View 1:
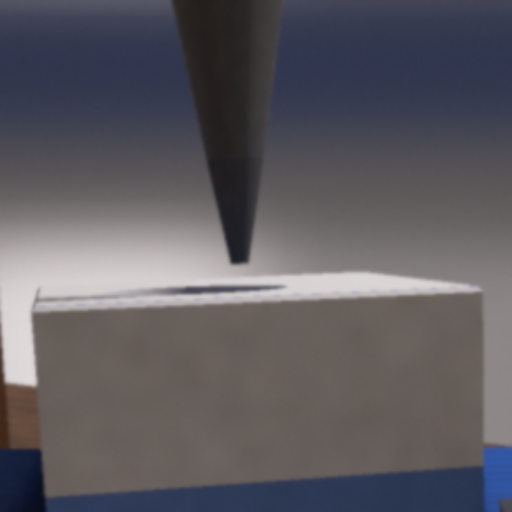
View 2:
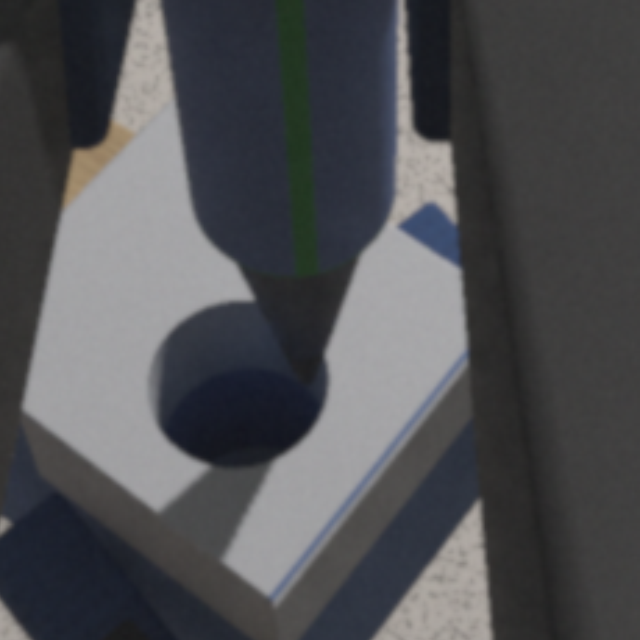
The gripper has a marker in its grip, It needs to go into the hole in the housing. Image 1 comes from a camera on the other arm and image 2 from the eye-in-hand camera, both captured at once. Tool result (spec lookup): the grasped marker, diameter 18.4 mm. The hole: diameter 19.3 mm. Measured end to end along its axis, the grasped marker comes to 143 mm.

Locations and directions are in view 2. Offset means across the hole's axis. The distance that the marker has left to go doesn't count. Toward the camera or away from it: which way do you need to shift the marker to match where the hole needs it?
Away
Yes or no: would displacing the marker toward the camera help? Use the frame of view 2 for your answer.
No
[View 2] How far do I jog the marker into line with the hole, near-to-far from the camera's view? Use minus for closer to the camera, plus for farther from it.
+1.6 mm
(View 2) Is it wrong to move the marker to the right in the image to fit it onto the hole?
Yes
